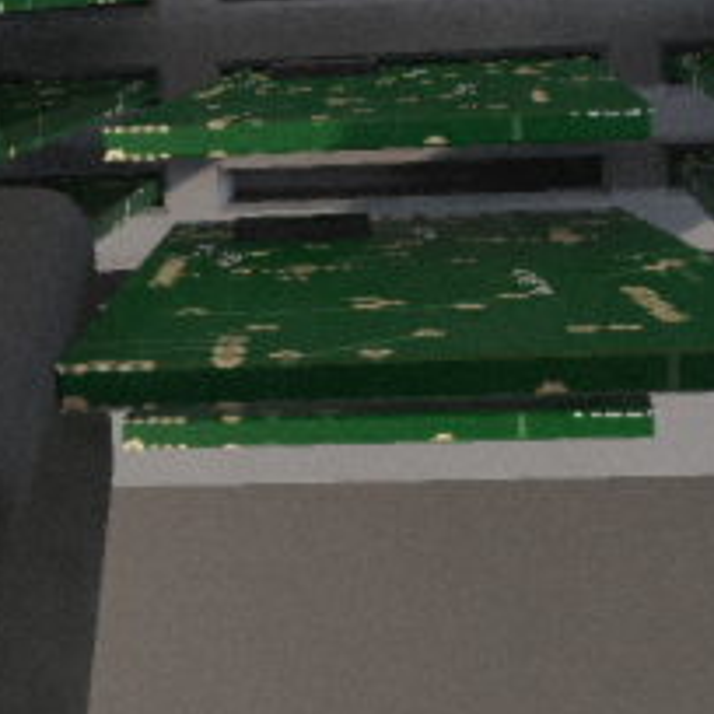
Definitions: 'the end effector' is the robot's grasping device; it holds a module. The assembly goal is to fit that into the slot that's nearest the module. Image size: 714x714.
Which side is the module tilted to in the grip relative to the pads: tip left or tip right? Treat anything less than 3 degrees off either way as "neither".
neither
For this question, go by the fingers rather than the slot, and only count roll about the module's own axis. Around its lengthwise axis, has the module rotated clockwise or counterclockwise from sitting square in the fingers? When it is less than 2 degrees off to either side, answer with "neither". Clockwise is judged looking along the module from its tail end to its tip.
neither
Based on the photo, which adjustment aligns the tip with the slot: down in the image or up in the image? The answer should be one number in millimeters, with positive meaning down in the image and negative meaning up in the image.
0
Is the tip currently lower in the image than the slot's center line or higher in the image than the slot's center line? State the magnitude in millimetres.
0 mm
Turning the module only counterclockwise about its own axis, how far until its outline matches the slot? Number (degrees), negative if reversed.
1
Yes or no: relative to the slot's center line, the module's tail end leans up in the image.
Yes
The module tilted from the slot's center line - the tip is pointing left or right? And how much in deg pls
4 degrees left
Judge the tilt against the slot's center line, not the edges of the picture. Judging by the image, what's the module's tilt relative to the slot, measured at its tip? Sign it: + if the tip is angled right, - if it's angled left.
-4°
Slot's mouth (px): (411, 179)
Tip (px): (396, 227)
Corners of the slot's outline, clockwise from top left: (224, 169), (601, 154), (602, 190), (226, 204)
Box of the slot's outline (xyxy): [224, 154, 602, 204]
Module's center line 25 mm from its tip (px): (416, 272)
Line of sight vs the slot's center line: 6 degrees
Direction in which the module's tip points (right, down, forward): [0.03, -0.20, 0.98]
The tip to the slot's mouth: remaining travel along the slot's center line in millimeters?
Can't tell exactly from nearly end-on: probably 17 to 33 mm. A side view would help.
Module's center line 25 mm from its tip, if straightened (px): (376, 291)
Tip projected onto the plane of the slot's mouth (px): (411, 180)
